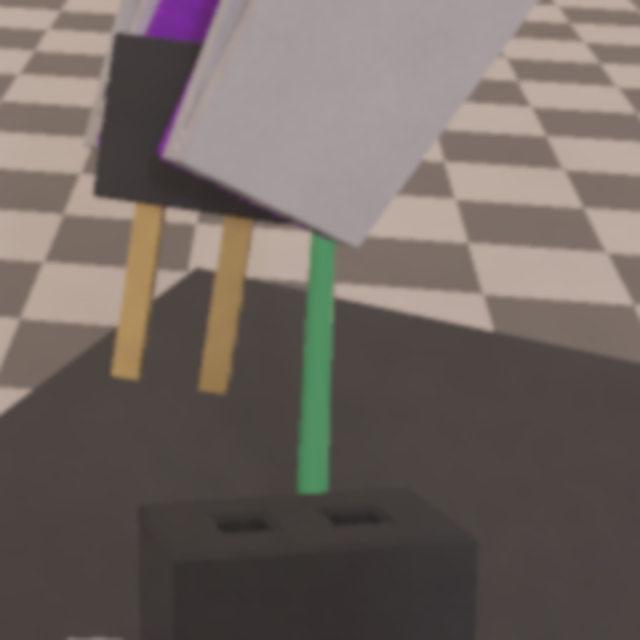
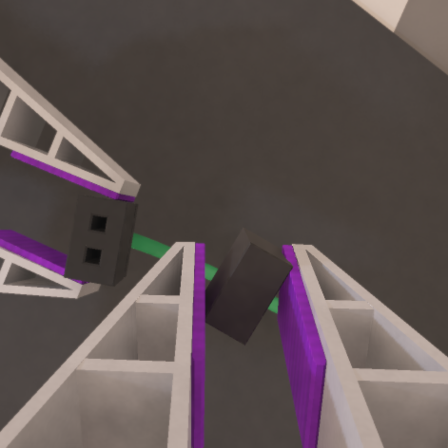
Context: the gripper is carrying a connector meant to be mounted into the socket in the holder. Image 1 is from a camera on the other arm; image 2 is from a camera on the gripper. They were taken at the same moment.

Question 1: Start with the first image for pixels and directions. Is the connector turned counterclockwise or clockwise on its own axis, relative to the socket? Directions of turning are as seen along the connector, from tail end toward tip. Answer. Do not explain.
Clockwise
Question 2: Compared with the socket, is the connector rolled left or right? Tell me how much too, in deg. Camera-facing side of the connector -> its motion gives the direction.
21° left
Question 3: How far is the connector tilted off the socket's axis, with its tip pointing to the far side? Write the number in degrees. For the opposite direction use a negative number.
-4
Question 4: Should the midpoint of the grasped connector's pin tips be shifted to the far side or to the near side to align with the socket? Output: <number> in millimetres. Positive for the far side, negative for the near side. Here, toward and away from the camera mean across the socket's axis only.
-32.3
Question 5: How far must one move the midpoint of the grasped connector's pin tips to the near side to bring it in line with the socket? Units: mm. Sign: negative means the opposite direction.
32.3
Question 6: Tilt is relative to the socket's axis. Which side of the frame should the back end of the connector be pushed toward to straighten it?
Left
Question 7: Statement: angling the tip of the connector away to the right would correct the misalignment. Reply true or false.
true
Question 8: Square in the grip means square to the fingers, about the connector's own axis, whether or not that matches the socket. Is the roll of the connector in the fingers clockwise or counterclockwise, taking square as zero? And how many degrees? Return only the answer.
30° clockwise
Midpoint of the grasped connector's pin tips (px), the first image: (170, 383)
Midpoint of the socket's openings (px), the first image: (300, 518)
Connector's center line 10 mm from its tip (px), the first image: (186, 273)
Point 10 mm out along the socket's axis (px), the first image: (301, 377)
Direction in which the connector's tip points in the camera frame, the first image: [-0.14, 0.98, 0.15]
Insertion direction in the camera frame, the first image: [0.02, 0.98, 0.21]
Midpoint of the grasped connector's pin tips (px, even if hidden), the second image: (235, 254)
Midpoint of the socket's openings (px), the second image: (95, 240)
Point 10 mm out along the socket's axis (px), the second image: (87, 242)
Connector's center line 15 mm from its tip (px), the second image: (240, 272)
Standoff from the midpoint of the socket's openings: 2.9 mm
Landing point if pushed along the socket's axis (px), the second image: (234, 253)
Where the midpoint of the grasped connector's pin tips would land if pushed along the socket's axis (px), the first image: (170, 414)
